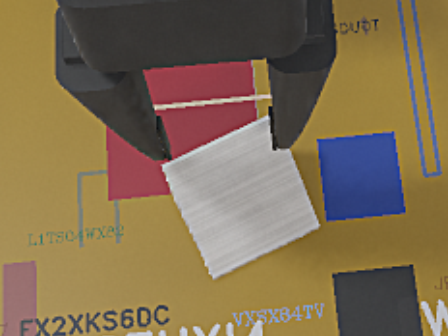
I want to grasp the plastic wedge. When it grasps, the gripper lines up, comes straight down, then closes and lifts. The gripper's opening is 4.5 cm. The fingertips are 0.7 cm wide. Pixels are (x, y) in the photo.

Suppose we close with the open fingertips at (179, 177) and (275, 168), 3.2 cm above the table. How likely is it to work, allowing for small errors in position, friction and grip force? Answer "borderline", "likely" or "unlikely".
unlikely
